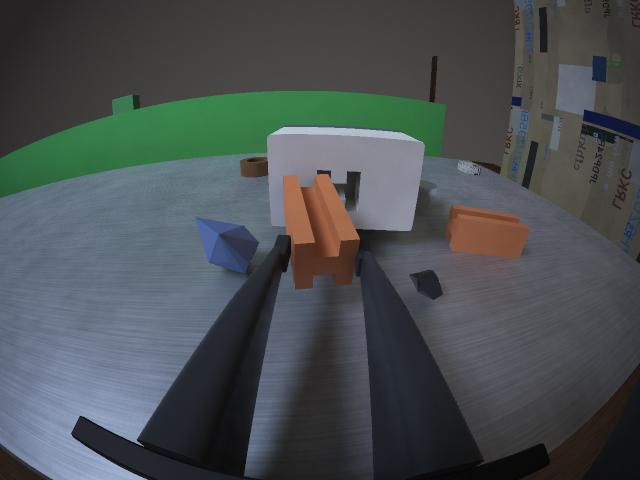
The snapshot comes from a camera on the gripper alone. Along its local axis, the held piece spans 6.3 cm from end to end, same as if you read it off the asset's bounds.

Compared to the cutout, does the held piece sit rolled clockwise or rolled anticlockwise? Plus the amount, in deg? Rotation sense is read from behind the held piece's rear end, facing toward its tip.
clockwise, 1°

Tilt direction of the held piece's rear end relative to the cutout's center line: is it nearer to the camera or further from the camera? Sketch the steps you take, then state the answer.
Tip at [305, 194]
50 mm back along its center line: [320, 246]
If it were straight, that would be at [295, 232]
The difference has a component of 14.0 px further from the camera
At about 1.94 px/mm, that's 14.0 / 1.94 = 7.2 mm
Its rear end leans asin(7.2 / 50) = 8° that way, so its tip points nearer to the camera
Answer: further

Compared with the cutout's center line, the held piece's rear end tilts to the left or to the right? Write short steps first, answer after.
Tip at [305, 194]
50 mm back along its center line: [320, 246]
If it were straight, that would be at [295, 232]
The difference has a component of 25.7 px to the right
At about 2.23 px/mm, that's 25.7 / 2.23 = 11.5 mm
Its rear end leans asin(11.5 / 50) = 13° that way, so its tip points to the left
Answer: right

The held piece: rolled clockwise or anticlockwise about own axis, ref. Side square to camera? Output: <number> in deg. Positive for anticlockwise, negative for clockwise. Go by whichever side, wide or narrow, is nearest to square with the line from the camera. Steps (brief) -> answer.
Across its tip, its midline runs from [283, 195] to [326, 193]
Square to the camera, that would run from [284, 200] to [326, 188]
So it's rolled about 15° clockwise
Answer: -15

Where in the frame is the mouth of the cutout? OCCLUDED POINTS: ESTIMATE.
[338, 191]

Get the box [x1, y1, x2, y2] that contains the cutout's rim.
[316, 170, 360, 211]

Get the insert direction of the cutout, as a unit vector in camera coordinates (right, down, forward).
[0.04, -0.49, 0.87]

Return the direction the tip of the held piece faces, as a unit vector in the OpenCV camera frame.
[-0.18, -0.62, 0.77]

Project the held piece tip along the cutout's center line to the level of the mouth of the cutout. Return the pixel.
[306, 190]
